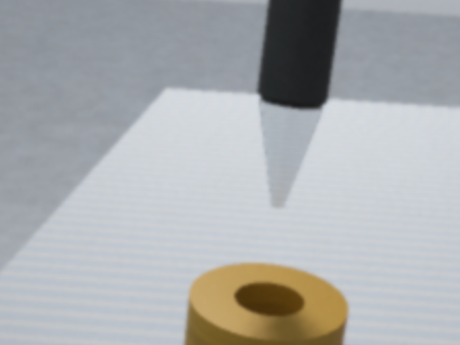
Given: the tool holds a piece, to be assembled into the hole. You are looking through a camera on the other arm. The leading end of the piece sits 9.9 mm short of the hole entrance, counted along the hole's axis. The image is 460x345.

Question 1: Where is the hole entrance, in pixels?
[269, 298]
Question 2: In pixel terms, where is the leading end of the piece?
[277, 206]
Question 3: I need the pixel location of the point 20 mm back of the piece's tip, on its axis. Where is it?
[294, 78]
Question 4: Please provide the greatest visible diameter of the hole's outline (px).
71
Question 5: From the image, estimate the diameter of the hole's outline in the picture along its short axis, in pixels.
33
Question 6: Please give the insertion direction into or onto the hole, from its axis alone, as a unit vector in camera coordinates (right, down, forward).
[-0.15, 0.92, 0.37]
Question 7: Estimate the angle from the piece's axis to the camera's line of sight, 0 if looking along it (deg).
75
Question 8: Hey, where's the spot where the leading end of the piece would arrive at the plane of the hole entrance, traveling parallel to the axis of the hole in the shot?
[269, 263]
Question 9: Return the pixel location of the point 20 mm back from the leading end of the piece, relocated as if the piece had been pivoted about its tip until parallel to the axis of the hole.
[293, 82]
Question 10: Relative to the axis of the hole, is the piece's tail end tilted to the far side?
Yes
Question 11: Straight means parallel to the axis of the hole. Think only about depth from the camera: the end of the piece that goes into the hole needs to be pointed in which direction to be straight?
Away from the camera
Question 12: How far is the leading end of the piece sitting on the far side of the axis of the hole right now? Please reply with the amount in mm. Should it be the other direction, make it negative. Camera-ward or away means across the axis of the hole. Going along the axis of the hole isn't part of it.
11.8
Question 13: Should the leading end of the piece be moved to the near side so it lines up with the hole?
Yes
